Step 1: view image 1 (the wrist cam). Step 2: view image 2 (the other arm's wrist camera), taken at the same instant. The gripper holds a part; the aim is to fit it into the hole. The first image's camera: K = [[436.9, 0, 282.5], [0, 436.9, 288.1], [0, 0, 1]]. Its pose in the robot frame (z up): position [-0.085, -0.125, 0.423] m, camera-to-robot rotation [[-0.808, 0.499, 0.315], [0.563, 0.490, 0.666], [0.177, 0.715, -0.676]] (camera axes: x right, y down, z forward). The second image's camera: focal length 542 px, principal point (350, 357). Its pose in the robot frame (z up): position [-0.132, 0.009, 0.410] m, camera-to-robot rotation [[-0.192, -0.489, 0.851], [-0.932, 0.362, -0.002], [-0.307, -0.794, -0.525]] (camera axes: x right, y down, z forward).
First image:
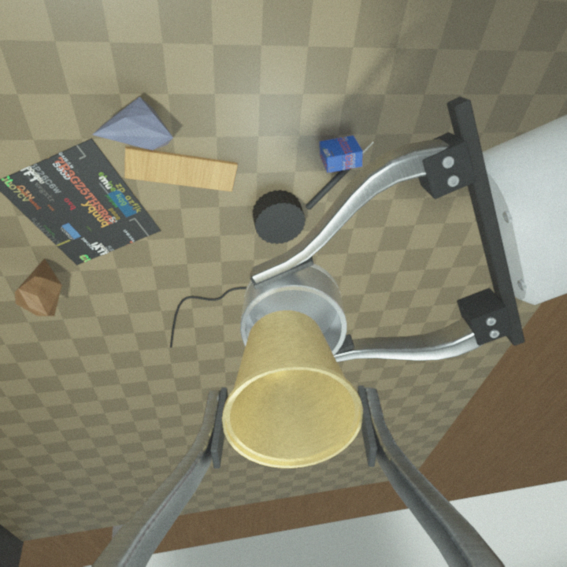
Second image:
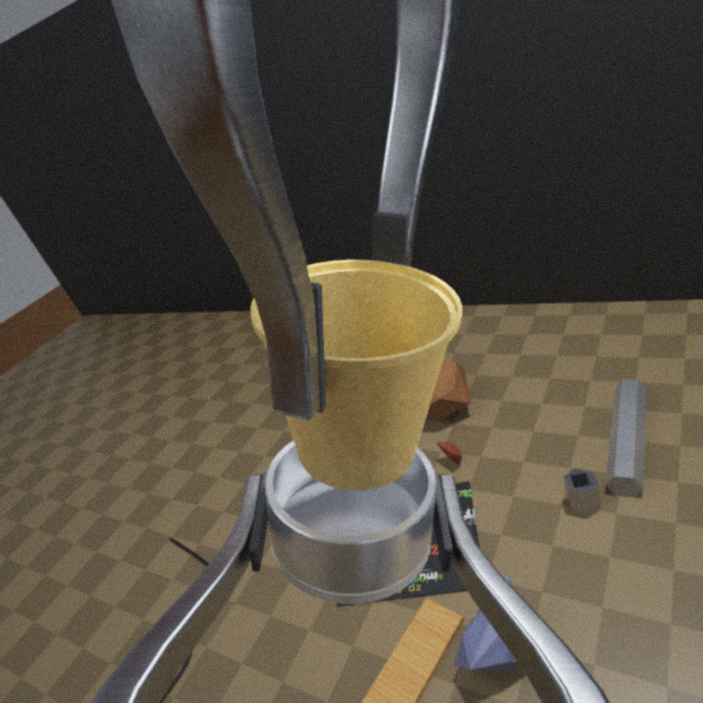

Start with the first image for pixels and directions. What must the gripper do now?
Tilt the part's back end 3.6 deg left, pivoting on its leading end. Then slide it straight in.
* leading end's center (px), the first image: (285, 341)
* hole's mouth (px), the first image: (293, 330)
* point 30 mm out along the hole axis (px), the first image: (294, 376)
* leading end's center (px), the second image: (356, 446)
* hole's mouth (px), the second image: (350, 475)
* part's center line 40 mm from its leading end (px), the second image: (356, 325)
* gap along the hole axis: 0.79 cm
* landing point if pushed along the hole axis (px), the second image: (356, 467)
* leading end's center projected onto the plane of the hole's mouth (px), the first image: (285, 330)
